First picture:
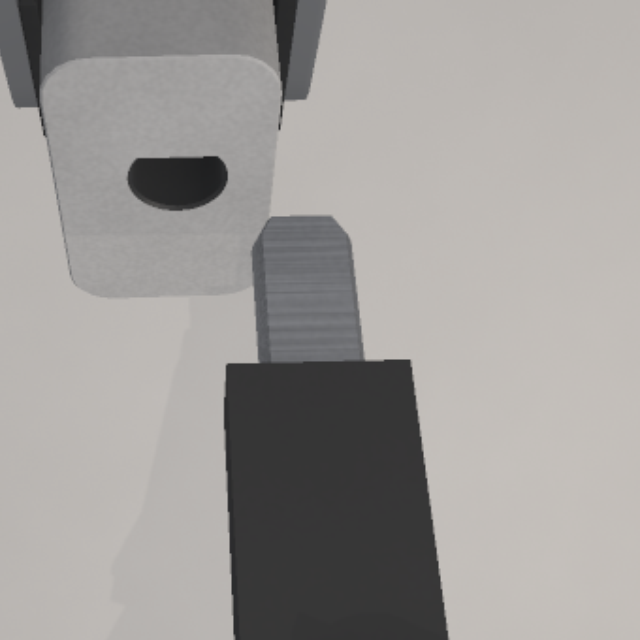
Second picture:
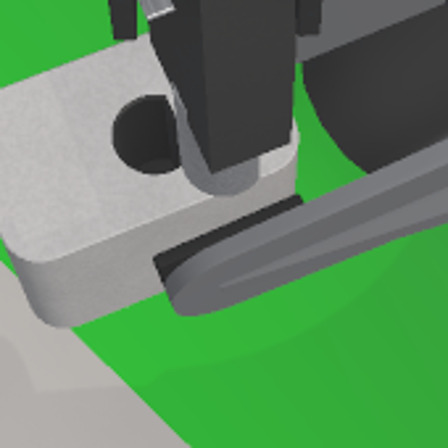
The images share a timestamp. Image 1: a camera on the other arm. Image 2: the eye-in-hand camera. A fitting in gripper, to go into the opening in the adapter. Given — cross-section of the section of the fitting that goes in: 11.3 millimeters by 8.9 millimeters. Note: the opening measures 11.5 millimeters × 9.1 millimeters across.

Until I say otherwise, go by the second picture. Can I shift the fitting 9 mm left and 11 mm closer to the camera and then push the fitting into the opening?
No. That move goes the wrong way. Shift the fitting 9 mm left and 11 mm farther from the camera. Then slide it straight in.
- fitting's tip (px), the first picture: x=299, y=228
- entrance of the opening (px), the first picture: x=177, y=178
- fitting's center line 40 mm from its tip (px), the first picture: x=328, y=558
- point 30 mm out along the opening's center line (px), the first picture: x=186, y=391
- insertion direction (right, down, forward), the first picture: [-0.04, -0.90, 0.44]
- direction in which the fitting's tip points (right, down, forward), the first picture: [-0.03, -0.90, 0.44]
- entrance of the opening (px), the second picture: x=154, y=134
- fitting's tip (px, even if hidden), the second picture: x=223, y=167
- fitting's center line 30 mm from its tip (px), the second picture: x=218, y=53
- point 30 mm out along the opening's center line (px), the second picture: x=140, y=25
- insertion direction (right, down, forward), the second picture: [-0.03, 0.21, 0.98]
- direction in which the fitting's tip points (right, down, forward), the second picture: [-0.03, 0.22, 0.98]
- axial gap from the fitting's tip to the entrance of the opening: 12 mm
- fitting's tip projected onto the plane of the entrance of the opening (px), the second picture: x=225, y=203
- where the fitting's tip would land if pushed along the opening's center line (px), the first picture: x=291, y=146
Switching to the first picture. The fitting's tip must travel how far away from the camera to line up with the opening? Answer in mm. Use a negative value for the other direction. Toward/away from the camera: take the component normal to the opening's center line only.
4
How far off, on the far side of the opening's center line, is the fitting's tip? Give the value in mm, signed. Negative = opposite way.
-4
